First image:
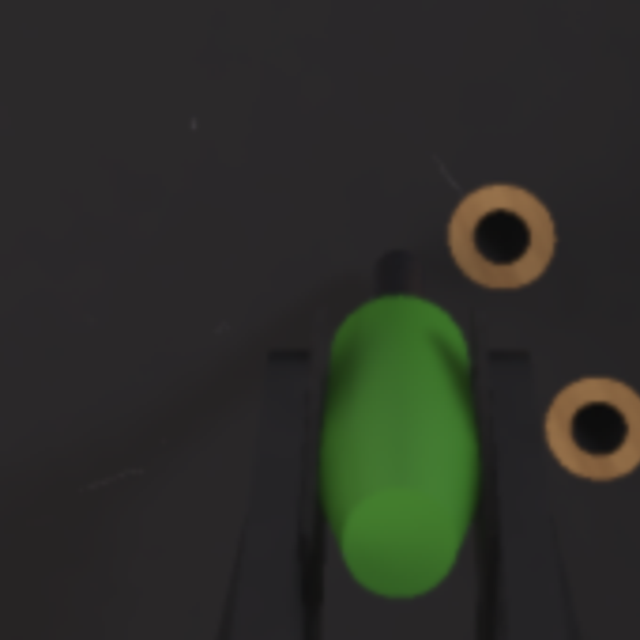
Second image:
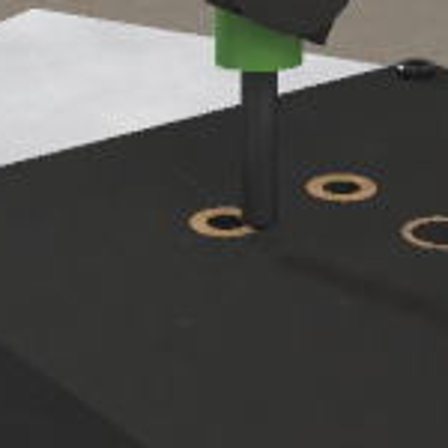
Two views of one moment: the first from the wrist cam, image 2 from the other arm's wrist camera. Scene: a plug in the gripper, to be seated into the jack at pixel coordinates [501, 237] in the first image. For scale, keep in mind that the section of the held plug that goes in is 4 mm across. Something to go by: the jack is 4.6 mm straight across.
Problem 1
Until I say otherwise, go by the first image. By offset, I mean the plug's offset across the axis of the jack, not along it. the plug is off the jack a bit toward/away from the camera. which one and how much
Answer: away, 4.0 mm
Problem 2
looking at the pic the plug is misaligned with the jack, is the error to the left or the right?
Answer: to the left
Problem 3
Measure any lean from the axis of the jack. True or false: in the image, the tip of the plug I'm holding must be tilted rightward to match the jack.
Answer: True
